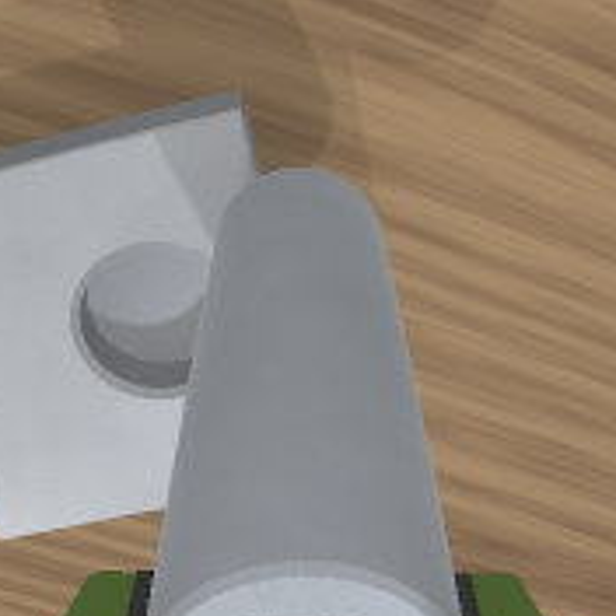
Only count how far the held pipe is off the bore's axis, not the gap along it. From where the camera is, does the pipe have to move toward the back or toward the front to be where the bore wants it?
back

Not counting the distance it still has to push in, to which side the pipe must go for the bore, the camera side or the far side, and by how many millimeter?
To the far side, 23.4 mm.

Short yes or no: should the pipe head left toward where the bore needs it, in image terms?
Yes

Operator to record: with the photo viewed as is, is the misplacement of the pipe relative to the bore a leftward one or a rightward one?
Rightward

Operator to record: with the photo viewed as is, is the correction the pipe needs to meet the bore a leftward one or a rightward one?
Leftward

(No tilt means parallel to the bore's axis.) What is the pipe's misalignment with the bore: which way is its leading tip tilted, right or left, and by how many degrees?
Right, 2 degrees

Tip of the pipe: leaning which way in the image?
Right
